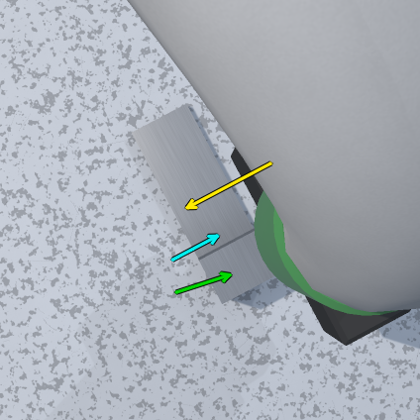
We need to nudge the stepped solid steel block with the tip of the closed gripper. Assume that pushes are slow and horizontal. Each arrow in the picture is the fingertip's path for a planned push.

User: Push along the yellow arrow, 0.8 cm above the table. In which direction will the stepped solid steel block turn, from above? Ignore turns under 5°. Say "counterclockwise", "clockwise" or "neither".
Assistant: counterclockwise

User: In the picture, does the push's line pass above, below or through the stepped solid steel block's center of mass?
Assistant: Above it

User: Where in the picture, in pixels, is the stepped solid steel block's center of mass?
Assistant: [221, 234]

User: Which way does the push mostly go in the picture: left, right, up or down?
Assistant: left

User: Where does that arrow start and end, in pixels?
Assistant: From [270, 163] to [187, 207]
